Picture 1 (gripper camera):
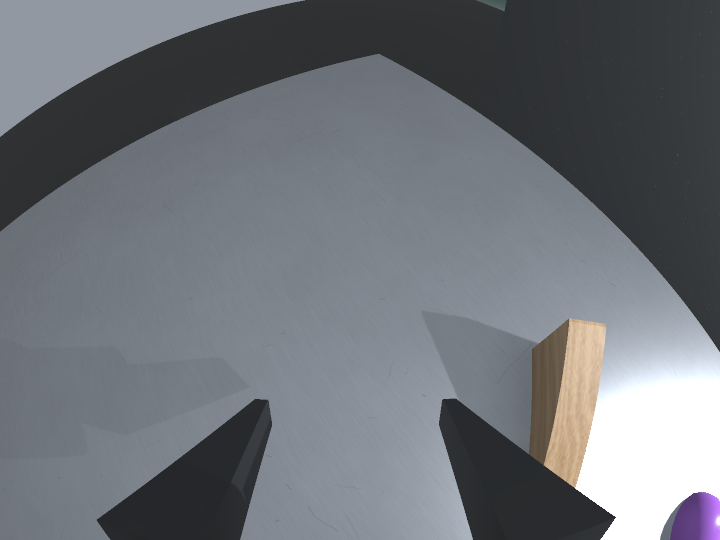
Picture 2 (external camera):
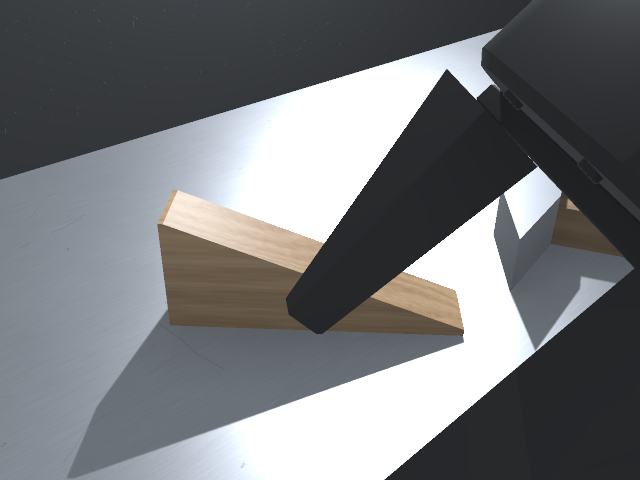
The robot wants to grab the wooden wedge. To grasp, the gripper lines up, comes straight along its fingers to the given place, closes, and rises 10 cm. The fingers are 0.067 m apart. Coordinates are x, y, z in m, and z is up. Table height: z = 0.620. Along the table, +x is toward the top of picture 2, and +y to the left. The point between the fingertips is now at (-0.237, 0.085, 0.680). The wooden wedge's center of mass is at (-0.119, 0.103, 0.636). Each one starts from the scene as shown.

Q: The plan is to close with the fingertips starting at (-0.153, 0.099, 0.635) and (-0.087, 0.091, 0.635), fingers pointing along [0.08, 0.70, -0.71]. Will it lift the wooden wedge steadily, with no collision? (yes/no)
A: yes

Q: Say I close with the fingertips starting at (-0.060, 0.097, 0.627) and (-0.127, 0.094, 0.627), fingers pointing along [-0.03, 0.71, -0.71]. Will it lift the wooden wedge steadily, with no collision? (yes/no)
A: no

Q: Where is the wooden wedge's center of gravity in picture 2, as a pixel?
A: (275, 277)

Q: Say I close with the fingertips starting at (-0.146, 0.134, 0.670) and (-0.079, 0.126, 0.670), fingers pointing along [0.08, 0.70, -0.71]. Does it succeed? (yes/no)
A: no

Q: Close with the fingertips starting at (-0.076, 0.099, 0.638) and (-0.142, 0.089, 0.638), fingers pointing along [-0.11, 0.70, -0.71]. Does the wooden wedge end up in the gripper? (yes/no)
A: yes

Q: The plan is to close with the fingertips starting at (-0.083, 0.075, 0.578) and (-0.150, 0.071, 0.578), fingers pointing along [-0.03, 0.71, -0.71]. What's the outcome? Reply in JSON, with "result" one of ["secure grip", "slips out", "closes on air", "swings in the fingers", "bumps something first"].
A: {"result": "bumps something first"}

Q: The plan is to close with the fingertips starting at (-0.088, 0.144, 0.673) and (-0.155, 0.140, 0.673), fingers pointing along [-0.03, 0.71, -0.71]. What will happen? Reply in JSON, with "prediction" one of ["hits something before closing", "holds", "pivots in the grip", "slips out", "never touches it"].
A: {"prediction": "never touches it"}
